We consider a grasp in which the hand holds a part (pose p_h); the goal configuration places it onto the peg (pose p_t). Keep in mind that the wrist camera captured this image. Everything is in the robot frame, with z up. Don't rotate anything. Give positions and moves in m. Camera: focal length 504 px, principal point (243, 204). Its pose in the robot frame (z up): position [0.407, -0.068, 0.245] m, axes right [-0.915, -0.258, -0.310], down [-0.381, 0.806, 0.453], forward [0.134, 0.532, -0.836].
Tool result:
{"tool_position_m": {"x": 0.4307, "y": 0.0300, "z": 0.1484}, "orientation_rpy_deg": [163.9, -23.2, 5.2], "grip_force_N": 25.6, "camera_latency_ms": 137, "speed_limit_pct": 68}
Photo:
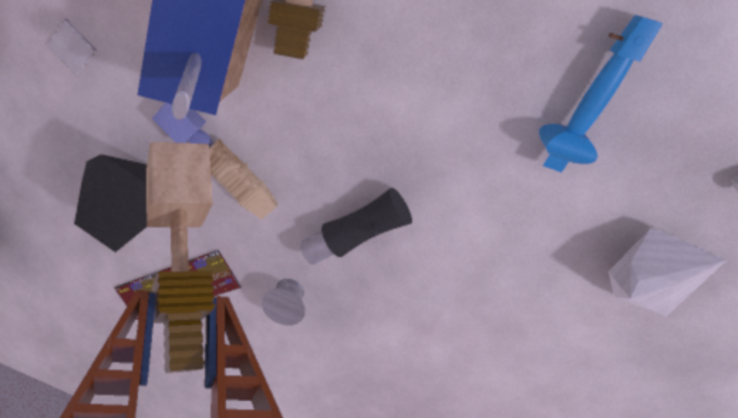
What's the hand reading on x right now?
0.4307
